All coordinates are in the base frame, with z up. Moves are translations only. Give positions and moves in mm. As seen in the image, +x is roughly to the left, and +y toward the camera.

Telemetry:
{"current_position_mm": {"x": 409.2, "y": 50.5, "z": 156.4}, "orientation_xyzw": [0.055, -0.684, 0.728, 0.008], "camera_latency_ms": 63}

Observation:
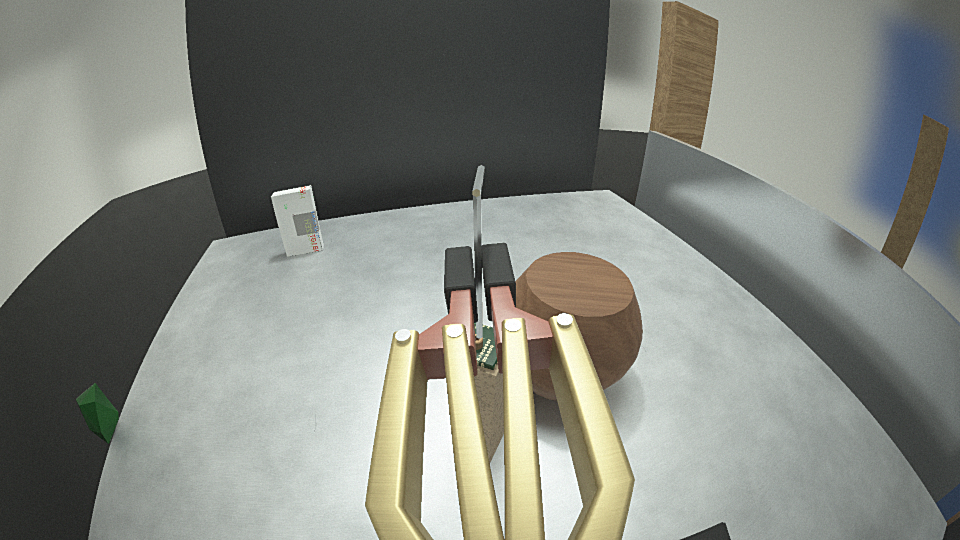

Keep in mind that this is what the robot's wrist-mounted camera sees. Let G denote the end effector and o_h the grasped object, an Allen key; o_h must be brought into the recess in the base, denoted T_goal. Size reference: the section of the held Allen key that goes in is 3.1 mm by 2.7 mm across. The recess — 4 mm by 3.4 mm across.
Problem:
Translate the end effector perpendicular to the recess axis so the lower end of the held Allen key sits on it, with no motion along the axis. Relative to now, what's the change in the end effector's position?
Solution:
{"x": 1.6, "y": -5.3, "z": 0.0}
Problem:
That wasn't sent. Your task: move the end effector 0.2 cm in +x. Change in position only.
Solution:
{"x": 2.0, "y": 0.0, "z": 0.0}
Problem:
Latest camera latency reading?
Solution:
63 ms
